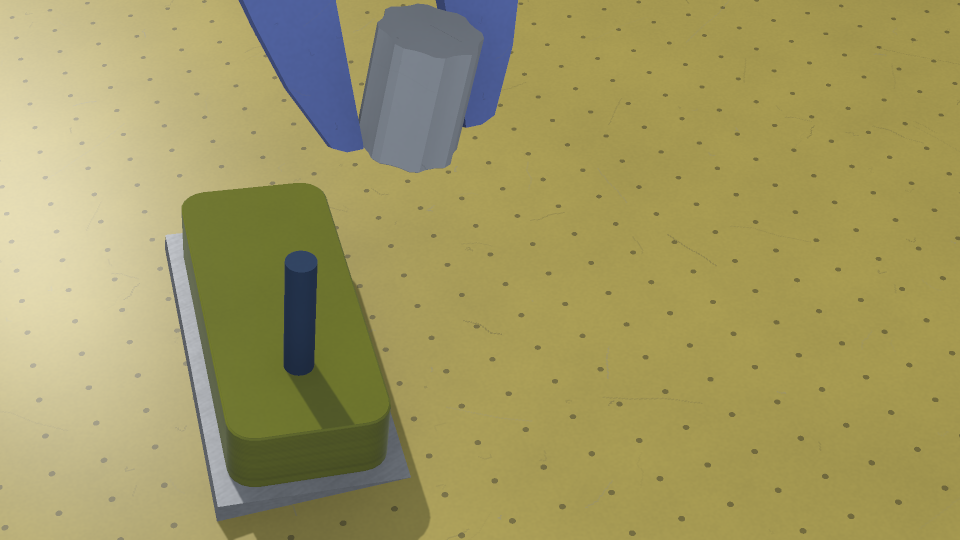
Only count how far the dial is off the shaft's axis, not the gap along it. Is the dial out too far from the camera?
Yes
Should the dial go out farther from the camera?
No
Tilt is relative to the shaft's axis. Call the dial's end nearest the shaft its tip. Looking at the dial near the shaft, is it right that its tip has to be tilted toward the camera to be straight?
No
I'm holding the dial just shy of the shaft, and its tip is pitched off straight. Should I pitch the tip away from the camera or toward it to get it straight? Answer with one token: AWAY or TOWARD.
AWAY
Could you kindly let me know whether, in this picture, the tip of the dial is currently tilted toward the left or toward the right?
The tip is tilted toward the left.
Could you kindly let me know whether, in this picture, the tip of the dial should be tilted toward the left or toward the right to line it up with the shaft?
The tip should be tilted toward the right.
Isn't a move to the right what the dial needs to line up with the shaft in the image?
No
